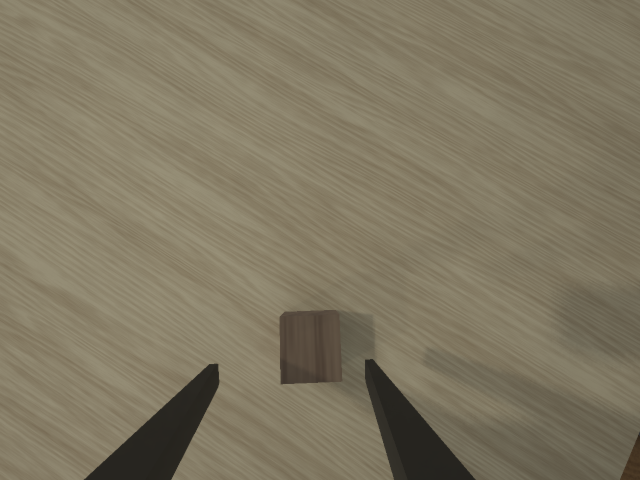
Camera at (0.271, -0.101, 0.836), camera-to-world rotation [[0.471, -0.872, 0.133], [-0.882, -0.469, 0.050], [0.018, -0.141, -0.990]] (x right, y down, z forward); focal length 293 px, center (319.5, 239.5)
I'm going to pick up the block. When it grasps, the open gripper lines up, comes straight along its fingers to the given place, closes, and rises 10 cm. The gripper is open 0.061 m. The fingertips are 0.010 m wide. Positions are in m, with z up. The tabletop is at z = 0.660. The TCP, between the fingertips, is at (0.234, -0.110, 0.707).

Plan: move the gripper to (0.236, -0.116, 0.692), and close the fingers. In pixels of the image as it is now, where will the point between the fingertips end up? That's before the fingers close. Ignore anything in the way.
(307, 363)

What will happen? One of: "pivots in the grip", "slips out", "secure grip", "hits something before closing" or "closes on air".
closes on air
